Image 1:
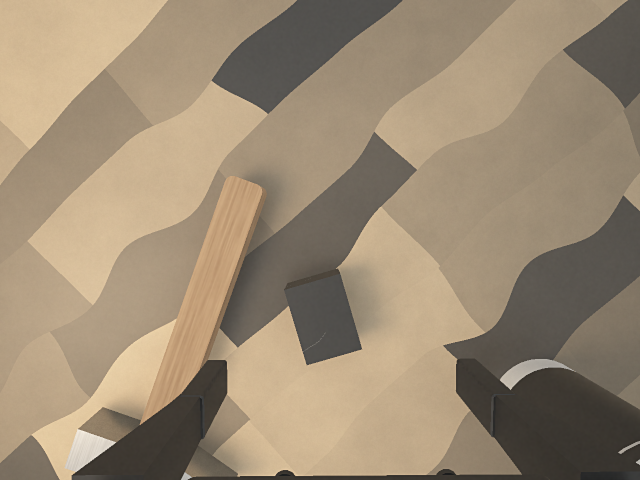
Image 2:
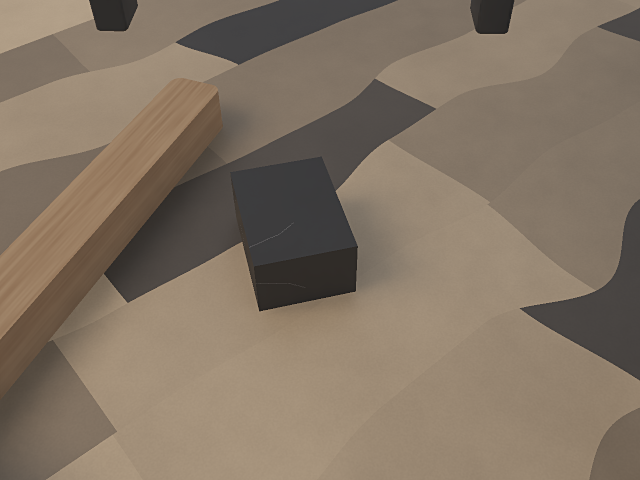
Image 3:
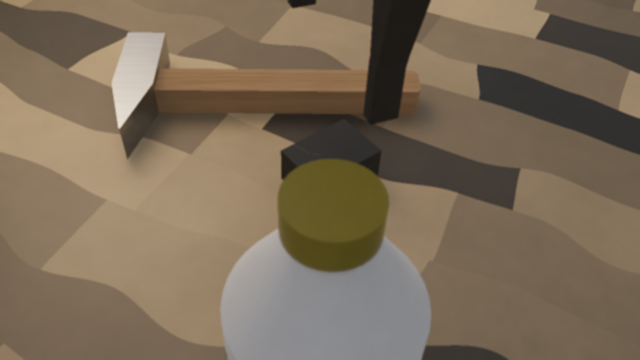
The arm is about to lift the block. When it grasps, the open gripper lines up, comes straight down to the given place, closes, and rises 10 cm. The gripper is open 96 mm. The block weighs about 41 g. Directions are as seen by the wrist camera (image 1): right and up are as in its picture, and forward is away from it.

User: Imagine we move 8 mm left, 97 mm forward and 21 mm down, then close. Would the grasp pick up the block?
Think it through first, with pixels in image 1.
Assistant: Open fingertips: (251, 355) and (391, 354)
Their height above the table: 6 mm
Way in: clear.
The fingers overlap it by 19 mm from their tips.
They meet a corner or a slope.
That's too steep for friction to hold.
Answer: No.

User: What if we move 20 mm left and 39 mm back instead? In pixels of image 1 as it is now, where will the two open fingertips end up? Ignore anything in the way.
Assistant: (131, 423) and (437, 421)

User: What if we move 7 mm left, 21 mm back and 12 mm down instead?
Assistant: (193, 431) and (456, 429)
